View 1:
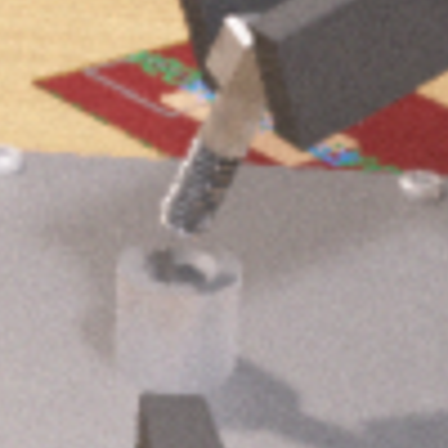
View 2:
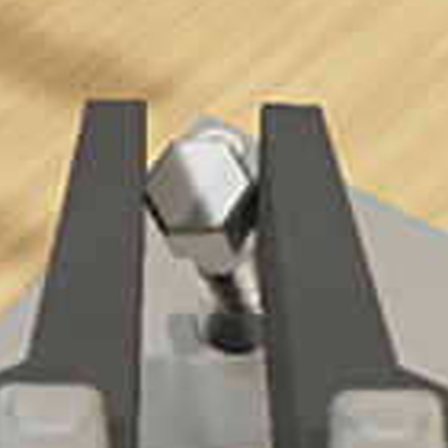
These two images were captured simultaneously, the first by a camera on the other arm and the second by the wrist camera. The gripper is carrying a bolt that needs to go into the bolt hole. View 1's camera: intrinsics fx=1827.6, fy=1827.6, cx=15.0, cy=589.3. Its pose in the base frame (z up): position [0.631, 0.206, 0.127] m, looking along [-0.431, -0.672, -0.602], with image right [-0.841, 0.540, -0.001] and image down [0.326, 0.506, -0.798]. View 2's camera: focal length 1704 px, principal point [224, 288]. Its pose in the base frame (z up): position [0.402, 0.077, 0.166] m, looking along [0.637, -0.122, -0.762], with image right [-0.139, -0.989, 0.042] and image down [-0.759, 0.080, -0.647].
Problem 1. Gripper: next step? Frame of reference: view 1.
Tilt the bolt's back end 21 degrees to the left, pivoting on its tip. Then push it straight in.
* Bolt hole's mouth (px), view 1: [179, 266]
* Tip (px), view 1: [182, 224]
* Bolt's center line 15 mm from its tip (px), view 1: [237, 110]
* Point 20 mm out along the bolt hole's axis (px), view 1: [189, 101]
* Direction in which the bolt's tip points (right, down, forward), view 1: [-0.35, 0.71, 0.61]
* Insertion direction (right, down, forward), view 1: [0.00, 0.80, 0.60]
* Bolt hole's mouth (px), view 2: [235, 322]
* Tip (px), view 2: [237, 289]
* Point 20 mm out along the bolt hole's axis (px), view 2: [245, 189]
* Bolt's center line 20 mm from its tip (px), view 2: [204, 204]
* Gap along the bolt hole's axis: 5.4 mm
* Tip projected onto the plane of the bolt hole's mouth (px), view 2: [235, 322]
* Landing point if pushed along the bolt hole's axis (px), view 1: [180, 267]
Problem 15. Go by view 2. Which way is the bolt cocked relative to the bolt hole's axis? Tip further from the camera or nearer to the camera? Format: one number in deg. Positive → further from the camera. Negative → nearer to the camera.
+18
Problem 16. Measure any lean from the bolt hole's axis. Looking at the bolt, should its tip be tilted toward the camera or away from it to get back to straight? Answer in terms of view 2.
toward
